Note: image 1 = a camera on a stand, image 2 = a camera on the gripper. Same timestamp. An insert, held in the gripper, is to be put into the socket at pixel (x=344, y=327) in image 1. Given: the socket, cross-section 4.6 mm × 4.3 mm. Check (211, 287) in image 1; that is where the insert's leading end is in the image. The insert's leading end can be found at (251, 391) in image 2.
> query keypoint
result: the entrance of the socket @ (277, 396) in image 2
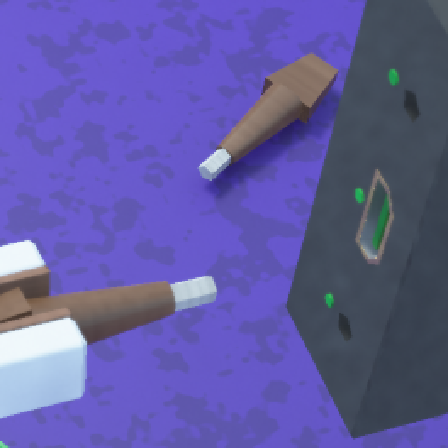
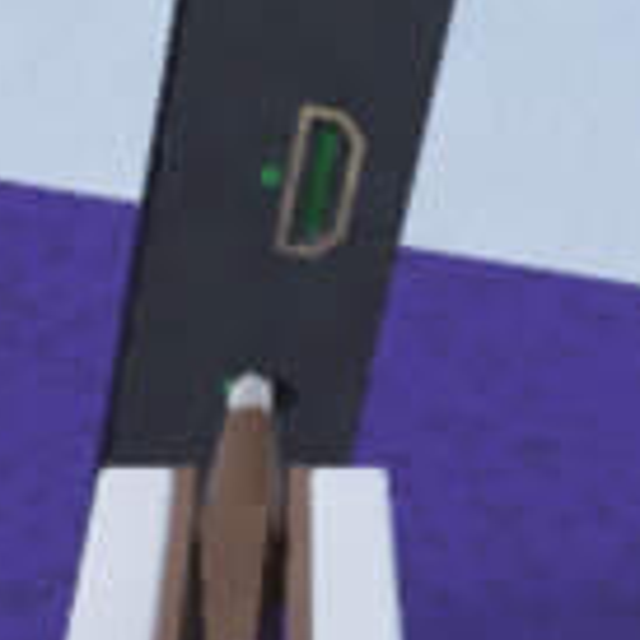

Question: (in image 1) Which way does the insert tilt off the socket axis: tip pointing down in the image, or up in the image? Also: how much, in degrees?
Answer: 0°
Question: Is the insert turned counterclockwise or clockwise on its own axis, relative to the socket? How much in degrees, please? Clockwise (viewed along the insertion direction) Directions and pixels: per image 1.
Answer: Can't tell exactly from this view: somewhere between 2° counterclockwise and 31° counterclockwise. A closer look or another angle would help.
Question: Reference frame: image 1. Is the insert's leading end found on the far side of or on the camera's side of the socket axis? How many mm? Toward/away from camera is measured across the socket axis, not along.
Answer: 8.1 mm to the camera's side
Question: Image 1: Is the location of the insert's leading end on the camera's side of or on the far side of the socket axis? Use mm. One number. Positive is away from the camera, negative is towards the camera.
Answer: -8.1
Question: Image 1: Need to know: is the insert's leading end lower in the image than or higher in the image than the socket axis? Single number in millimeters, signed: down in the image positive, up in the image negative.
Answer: -10.1
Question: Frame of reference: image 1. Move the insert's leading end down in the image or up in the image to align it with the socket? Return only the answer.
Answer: down
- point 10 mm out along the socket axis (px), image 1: (282, 343)
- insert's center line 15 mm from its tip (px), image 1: (112, 311)
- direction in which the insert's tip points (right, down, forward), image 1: [0.94, -0.20, 0.28]
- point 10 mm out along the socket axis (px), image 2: (276, 446)
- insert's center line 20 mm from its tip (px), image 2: (245, 516)
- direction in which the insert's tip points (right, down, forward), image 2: [0.00, -0.34, 0.94]
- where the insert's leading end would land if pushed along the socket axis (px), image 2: (257, 288)
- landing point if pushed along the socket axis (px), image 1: (347, 254)
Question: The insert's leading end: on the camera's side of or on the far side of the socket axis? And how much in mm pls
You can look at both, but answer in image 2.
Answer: 12.7 mm to the camera's side
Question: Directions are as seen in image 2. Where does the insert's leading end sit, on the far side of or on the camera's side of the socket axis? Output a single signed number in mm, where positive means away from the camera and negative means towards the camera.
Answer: -12.7
